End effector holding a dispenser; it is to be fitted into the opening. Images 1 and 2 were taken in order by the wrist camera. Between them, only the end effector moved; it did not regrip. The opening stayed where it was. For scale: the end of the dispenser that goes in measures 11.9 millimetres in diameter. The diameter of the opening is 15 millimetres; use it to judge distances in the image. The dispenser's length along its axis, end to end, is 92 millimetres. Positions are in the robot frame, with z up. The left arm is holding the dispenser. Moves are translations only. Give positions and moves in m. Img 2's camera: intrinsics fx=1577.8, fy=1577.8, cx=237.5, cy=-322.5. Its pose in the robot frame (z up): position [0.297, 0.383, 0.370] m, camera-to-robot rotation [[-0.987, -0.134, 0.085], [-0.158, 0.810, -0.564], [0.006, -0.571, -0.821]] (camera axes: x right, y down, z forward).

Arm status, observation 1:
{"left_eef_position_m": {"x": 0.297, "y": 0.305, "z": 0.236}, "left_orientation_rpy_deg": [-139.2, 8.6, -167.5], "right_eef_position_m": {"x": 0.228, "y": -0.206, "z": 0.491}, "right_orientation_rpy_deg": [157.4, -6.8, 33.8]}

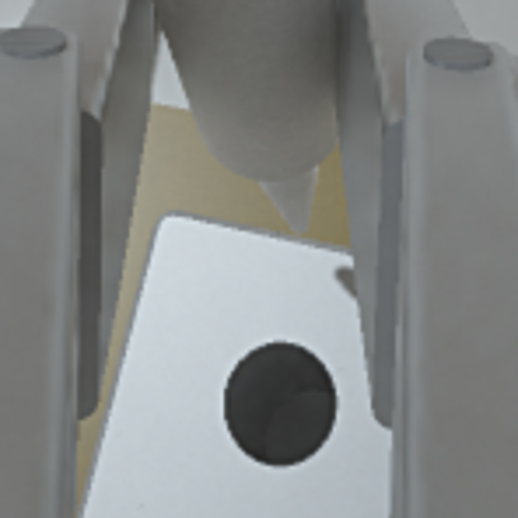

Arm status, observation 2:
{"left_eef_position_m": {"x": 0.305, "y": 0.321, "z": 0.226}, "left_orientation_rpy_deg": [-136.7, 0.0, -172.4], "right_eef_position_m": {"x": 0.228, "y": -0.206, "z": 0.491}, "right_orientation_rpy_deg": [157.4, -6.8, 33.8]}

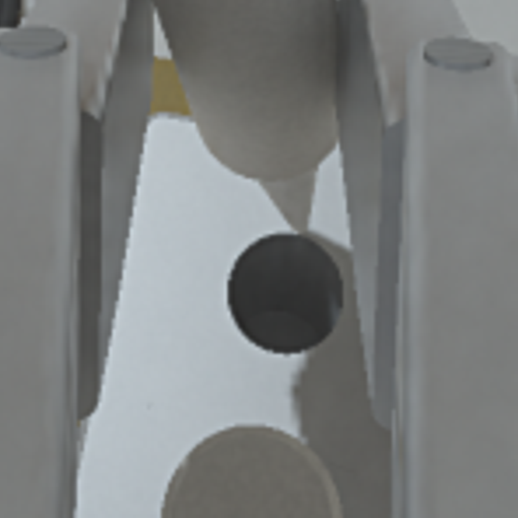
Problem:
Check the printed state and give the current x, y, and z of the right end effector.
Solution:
{"x": 0.228, "y": -0.206, "z": 0.491}
